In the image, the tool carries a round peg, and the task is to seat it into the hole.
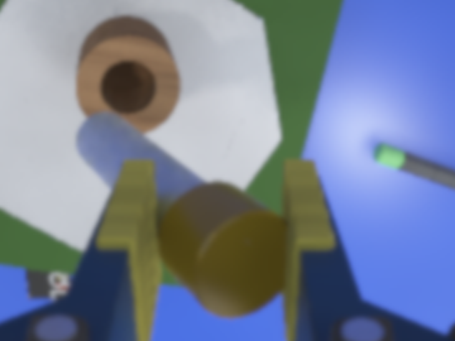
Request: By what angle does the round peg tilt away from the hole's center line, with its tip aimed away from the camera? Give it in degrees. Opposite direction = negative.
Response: 3
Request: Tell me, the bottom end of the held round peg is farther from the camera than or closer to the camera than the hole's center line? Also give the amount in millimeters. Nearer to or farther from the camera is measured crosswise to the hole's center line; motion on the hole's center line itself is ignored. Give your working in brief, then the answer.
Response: Tip at (101, 137), hole at (128, 87)
Gap along the axis ≈ 24.7 mm
Pushed straight in, it lands at (101, 103)
Its miss has a component of 14.9 px farther from the camera
Scale that way ≈ 3.5 px/mm
Offset = 14.9 / 3.5 = 4.3 mm
Answer: Farther, 4.3 mm
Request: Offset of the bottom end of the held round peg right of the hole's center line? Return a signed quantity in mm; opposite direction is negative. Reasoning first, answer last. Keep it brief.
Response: Tip at (101, 137), hole at (128, 87)
Gap along the axis ≈ 24.7 mm
Pushed straight in, it lands at (101, 103)
Its miss has a component of 27.6 px left
Scale that way ≈ 3.67 px/mm
Offset = 27.6 / 3.67 = 7.5 mm
Answer: -7.5
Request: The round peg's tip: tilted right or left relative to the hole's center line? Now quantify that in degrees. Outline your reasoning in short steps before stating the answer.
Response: Tip at (101, 137)
50 mm back along its center line: (191, 218)
If it were straight, that would be at (102, 244)
The difference has a component of 91.1 px right
At about 5.67 px/mm, that's 91.1 / 5.67 = 16.1 mm
Its back end leans asin(16.1 / 50) = 19° that way, so its tip points left
Answer: Left, 19°
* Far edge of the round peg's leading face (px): (102, 158)
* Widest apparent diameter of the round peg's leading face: 44 px
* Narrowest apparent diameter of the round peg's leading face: 40 px
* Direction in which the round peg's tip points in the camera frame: [-0.49, -0.25, 0.84]
